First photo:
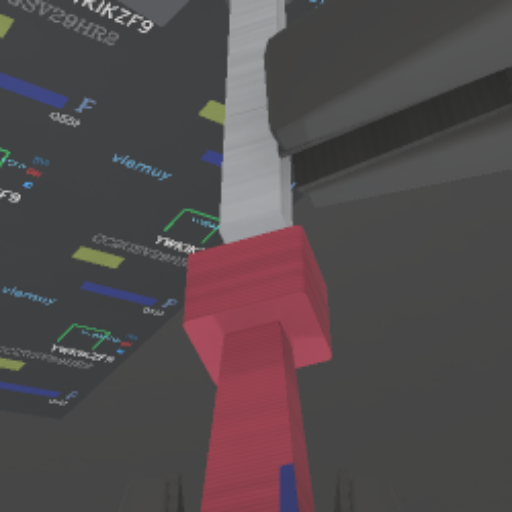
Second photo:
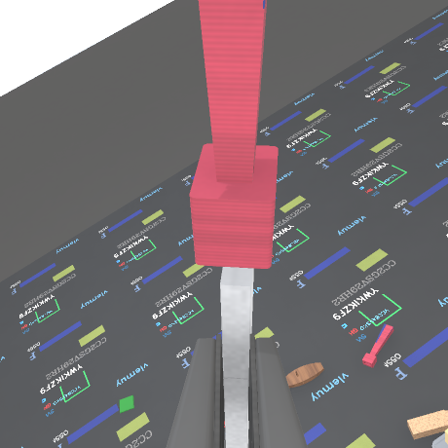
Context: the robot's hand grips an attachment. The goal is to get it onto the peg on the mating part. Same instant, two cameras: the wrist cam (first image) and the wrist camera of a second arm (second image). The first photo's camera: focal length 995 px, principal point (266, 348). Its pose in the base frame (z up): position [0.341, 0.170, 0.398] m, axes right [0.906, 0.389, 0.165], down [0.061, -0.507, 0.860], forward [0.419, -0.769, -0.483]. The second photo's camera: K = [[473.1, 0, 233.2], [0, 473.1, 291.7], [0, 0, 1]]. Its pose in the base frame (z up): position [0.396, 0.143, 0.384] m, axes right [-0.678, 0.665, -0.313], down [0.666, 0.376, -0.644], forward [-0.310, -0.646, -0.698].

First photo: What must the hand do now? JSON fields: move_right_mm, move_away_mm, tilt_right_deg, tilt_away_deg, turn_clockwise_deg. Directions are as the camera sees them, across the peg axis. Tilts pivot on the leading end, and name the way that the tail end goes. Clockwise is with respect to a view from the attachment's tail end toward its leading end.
{"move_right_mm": -0.2, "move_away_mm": 0.0, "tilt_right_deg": 0, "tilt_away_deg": 0, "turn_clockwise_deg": 0}
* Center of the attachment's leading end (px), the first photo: (258, 271)
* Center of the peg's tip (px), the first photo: (256, 236)
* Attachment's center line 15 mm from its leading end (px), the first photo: (259, 401)
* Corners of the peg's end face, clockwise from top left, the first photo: (218, 230), (281, 213), (293, 243), (232, 259)
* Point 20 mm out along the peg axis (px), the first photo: (255, 404)
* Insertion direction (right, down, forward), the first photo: [0.00, -0.71, 0.71]
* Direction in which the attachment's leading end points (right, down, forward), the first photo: [-0.01, -0.71, 0.70]
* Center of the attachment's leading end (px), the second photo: (236, 238)
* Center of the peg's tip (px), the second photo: (237, 268)
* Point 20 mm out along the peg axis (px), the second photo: (237, 100)
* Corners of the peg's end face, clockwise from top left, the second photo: (225, 251), (254, 253), (251, 286), (219, 284)
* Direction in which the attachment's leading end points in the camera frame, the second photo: [0.01, 0.71, 0.71]
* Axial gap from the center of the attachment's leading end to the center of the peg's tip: 4.7 mm
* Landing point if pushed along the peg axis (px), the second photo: (237, 269)
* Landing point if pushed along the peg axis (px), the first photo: (258, 236)
